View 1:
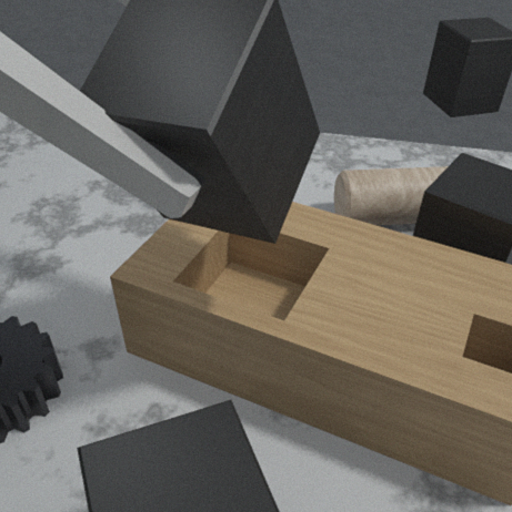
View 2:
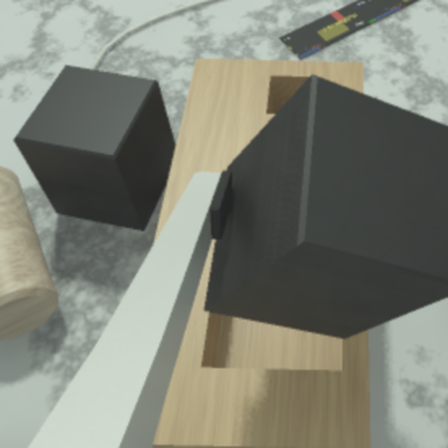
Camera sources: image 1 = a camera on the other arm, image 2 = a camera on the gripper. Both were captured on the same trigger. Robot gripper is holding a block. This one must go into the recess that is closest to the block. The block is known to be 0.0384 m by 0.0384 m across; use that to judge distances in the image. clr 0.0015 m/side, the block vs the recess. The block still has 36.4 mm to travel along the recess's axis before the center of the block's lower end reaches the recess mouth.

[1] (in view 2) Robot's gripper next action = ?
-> Tilt the block's back end 27° left and 13° farther from the camera, pivoting on its leading end. Move the block 2.9 mm left and 3.5 mm farther from the camera. Then slide it straight in.
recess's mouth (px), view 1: (254, 264)
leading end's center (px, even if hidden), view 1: (242, 177)
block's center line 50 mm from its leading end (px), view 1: (170, 54)
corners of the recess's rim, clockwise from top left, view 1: (229, 217), (329, 248), (284, 320), (172, 281)
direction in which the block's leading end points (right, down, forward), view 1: [0.26, 0.36, 0.89]
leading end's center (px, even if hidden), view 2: (283, 252)
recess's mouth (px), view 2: (277, 300)
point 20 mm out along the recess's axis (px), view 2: (274, 270)
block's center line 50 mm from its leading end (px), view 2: (388, 178)
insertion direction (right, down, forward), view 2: [-0.02, 0.66, 0.75]
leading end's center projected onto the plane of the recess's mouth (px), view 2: (288, 309)
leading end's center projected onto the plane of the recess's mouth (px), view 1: (242, 267)

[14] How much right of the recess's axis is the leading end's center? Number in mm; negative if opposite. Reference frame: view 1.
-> -4.2

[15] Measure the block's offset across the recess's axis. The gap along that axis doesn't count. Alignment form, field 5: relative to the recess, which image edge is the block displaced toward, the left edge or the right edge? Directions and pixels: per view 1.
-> Left edge
